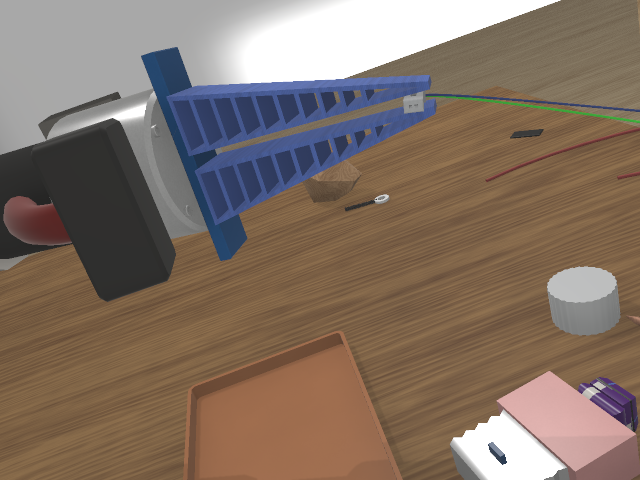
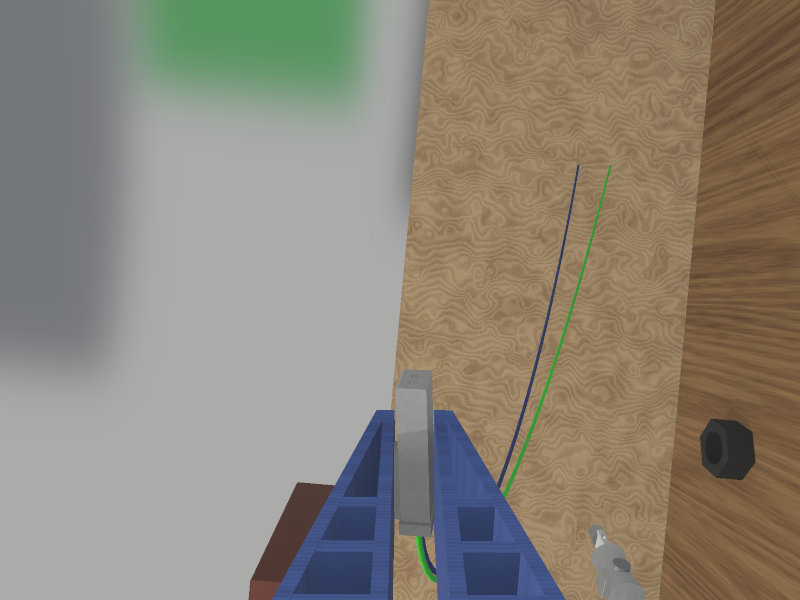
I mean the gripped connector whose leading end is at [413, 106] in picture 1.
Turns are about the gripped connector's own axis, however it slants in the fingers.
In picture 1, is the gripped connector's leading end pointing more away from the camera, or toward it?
Toward

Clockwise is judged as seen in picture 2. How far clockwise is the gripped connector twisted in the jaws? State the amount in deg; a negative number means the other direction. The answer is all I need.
8
